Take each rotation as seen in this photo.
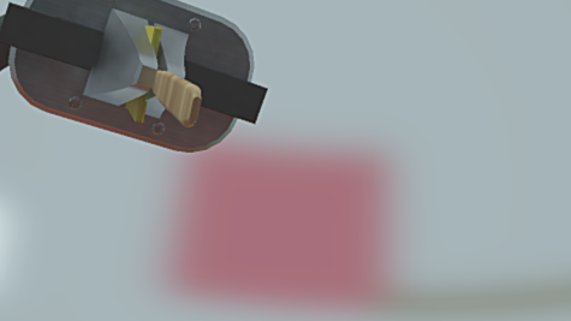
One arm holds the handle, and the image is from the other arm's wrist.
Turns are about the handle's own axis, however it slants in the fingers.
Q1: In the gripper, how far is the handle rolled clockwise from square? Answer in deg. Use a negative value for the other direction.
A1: -7.7

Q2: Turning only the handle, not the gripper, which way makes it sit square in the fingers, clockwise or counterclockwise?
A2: Clockwise
